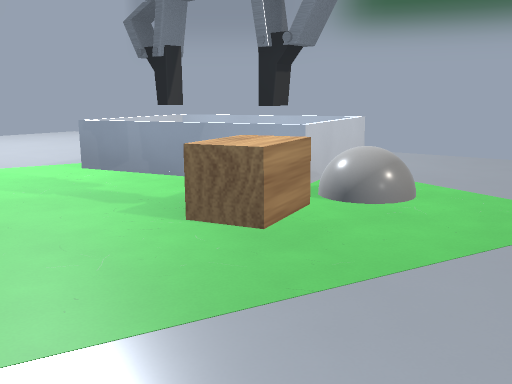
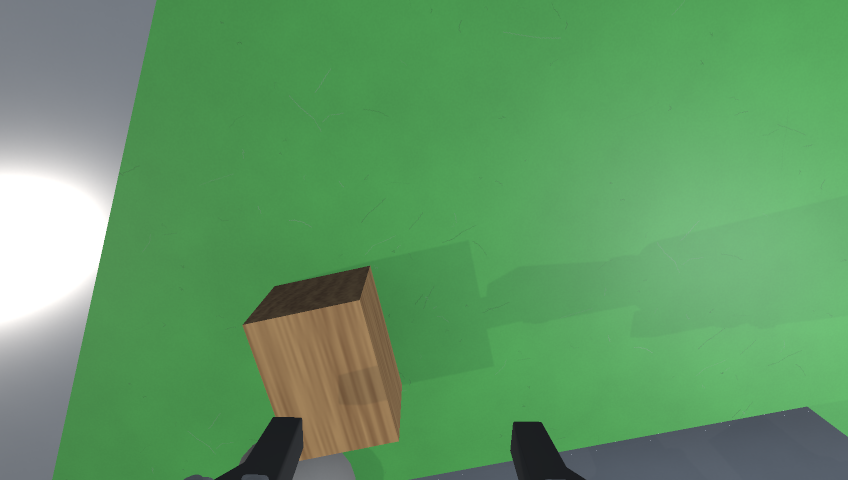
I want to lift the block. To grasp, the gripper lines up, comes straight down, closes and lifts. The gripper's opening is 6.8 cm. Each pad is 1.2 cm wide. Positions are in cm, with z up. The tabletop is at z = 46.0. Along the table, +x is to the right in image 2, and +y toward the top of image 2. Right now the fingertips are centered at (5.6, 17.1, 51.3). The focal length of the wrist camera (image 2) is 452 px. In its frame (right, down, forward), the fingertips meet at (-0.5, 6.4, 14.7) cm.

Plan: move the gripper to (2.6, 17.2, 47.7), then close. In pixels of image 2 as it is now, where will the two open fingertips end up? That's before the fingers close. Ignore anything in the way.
(249, 369) and (419, 372)

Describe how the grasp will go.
It's held firmly, and lifts cleanly.
